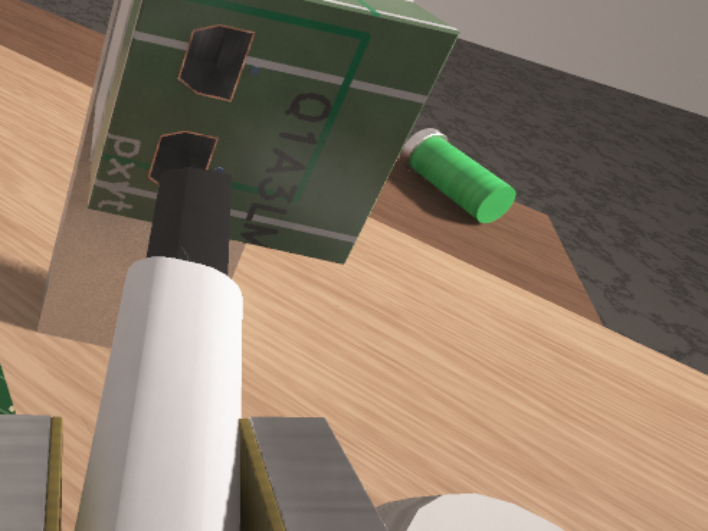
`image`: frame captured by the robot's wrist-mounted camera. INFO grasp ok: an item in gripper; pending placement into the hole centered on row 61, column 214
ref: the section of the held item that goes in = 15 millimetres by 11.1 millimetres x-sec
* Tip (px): [192, 197]
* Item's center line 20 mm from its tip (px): [179, 313]
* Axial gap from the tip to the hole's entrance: 2.53 cm
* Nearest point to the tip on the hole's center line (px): [238, 128]
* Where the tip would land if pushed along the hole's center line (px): [178, 119]

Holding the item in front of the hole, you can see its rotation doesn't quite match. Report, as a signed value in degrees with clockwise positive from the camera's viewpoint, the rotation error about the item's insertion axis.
-11 degrees

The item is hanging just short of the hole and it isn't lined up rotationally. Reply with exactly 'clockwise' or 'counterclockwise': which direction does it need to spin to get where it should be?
clockwise

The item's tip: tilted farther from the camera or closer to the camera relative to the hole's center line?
Closer

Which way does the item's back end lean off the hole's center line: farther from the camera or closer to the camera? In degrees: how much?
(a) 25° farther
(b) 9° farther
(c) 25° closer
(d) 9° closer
b

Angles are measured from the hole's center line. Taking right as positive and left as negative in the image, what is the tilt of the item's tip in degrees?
14°

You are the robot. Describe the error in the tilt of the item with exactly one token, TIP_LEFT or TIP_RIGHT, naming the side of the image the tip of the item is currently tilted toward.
TIP_RIGHT

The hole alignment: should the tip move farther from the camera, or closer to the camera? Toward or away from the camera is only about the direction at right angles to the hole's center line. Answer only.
Closer

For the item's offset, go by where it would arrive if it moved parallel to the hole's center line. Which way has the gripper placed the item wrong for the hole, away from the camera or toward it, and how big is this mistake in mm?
Away from the camera, 11.3 mm.
